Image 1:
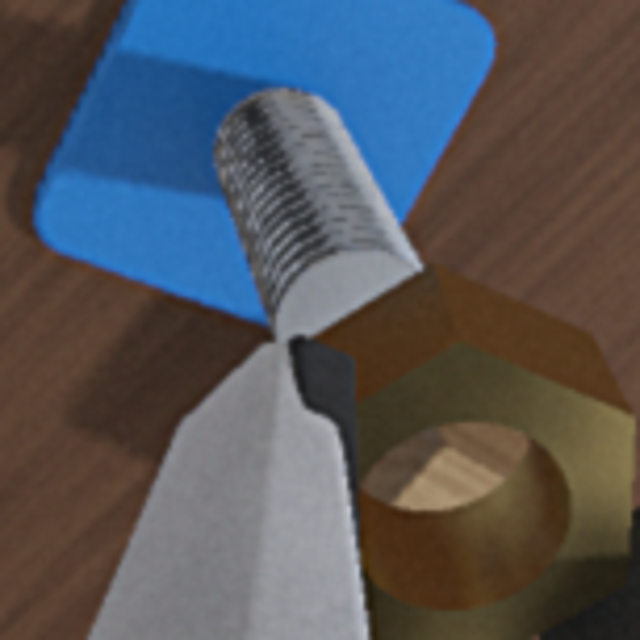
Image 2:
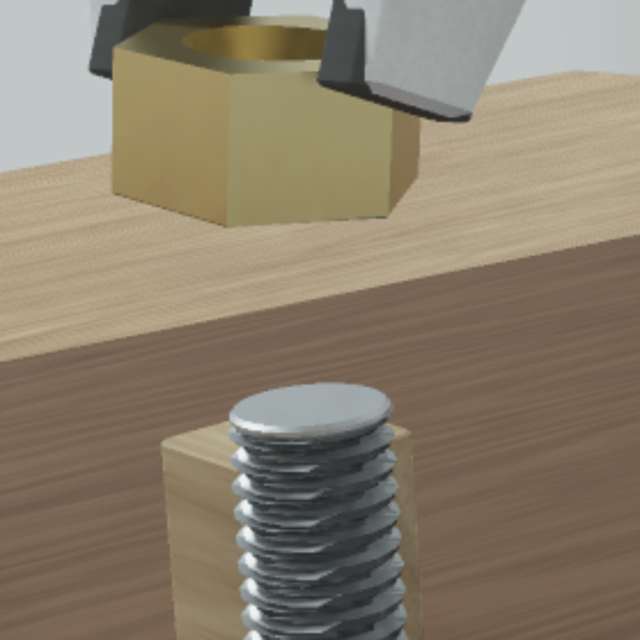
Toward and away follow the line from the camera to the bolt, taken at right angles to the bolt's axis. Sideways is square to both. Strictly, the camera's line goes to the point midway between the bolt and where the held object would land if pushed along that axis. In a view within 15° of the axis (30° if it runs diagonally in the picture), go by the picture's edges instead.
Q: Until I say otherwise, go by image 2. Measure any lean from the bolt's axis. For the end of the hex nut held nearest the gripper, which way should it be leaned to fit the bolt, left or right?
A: left
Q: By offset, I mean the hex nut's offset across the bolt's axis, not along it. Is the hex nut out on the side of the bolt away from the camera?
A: No
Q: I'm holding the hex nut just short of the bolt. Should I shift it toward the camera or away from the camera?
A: I should shift it away from the camera.
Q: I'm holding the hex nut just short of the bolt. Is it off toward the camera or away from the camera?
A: It's off toward the camera.
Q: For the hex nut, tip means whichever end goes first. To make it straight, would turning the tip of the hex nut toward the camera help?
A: Yes
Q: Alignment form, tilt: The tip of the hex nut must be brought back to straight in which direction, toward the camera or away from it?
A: The tip must be brought back 5° toward the camera.
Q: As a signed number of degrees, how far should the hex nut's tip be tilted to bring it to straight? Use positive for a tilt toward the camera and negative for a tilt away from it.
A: +5°
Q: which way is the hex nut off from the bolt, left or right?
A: left
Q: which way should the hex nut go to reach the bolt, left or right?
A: right
